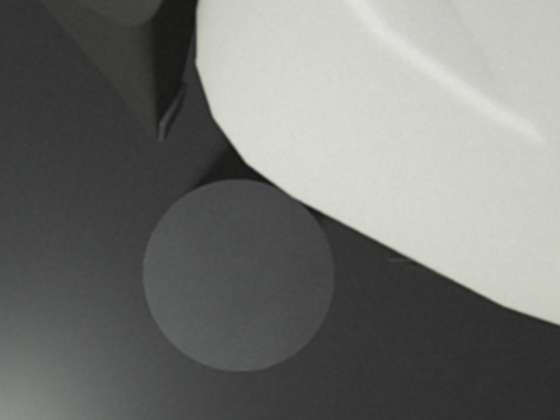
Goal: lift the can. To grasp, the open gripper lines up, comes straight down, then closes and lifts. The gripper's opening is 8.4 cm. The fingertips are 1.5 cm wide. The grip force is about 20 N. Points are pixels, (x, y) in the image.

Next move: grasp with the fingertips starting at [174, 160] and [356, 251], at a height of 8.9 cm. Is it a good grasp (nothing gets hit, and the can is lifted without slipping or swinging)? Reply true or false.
false
